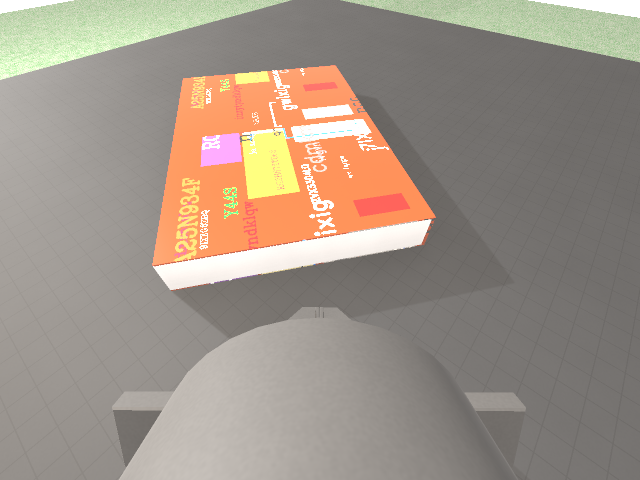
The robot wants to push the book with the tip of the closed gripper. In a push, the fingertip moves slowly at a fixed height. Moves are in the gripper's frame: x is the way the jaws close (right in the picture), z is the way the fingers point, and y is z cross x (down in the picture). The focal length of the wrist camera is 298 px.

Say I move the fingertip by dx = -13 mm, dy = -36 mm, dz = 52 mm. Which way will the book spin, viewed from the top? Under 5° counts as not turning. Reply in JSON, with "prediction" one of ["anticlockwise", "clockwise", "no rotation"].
{"prediction": "no rotation"}

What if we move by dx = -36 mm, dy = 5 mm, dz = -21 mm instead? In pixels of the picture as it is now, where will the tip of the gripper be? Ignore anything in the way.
[225, 352]
